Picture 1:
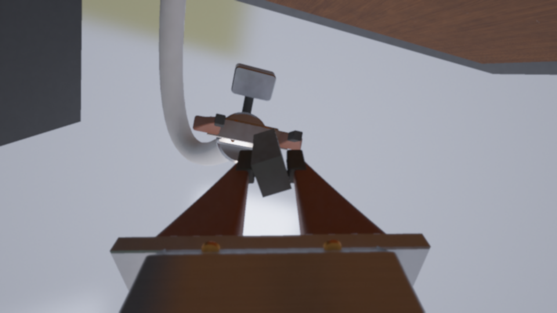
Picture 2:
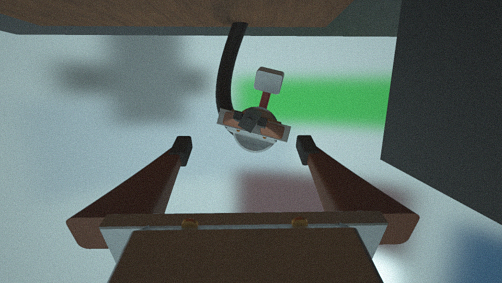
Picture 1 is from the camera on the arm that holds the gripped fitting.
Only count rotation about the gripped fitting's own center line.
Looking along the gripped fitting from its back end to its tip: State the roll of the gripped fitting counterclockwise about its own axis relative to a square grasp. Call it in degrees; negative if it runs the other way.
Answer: +17
